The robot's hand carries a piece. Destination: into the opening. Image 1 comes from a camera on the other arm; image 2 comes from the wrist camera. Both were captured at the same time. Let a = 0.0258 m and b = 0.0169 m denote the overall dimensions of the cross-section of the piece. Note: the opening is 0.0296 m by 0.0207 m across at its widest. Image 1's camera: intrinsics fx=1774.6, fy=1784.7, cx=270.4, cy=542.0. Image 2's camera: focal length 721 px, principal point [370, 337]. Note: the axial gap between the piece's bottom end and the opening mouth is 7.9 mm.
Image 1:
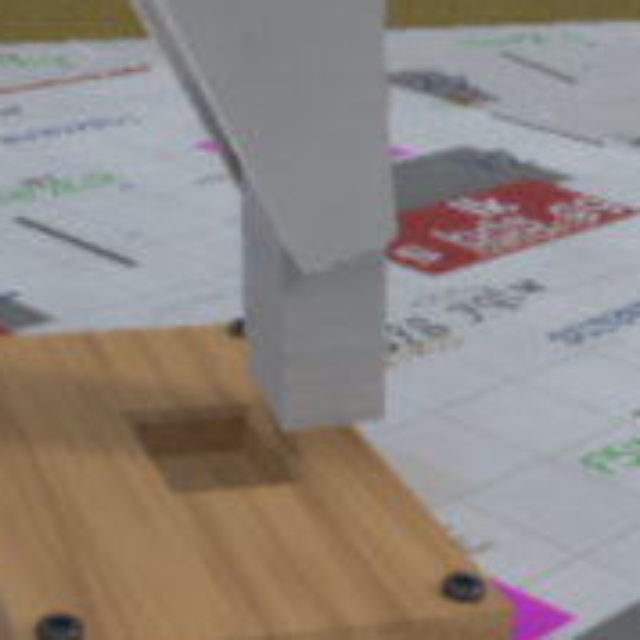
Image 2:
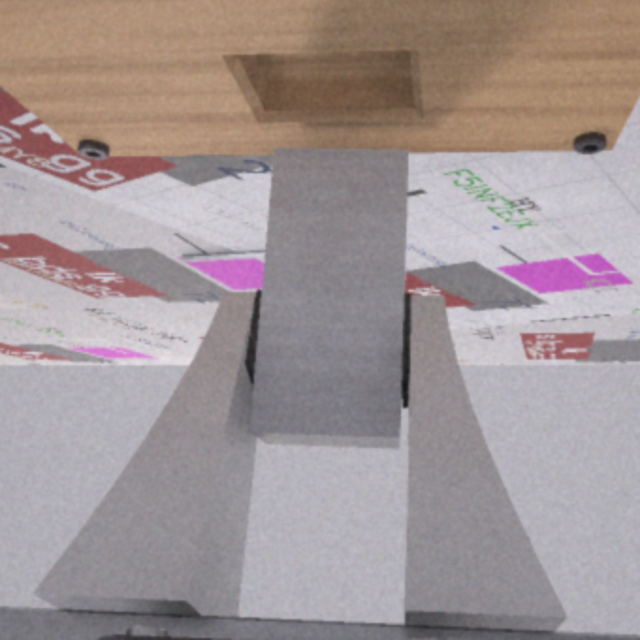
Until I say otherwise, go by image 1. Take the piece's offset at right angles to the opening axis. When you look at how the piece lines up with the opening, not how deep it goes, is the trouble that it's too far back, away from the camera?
Yes

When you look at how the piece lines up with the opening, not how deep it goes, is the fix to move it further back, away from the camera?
No

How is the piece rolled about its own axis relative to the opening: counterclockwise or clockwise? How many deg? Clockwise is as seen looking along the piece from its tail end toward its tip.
3.4 degrees clockwise

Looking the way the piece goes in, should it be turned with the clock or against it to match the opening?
Against it

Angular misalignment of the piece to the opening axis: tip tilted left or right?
Right

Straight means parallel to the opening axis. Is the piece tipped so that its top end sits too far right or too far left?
left
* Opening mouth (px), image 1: [212, 446]
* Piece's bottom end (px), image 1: [312, 394]
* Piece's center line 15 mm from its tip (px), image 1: [312, 309]
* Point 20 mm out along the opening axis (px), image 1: [218, 332]
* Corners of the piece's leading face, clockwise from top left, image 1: [245, 371], [339, 359], [384, 419], [283, 432]
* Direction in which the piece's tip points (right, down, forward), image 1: [0.02, 0.88, 0.48]
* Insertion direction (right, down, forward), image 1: [-0.06, 0.89, 0.46]
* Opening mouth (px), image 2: [330, 90]
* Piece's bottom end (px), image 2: [344, 170]
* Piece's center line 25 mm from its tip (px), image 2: [337, 287]
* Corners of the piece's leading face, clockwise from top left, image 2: [274, 147], [408, 149], [408, 190], [287, 188]
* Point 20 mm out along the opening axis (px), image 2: [325, 194]
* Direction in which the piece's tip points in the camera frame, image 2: [0.04, -0.96, 0.26]
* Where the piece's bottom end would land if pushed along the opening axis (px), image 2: [346, 134]
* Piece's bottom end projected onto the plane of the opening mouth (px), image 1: [309, 437]

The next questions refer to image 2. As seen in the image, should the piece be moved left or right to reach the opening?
Left

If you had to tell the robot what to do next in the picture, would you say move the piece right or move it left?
I'd say move it left.

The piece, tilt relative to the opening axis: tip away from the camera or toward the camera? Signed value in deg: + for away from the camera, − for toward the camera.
4.8

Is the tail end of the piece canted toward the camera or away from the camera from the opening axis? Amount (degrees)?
4.8 degrees toward
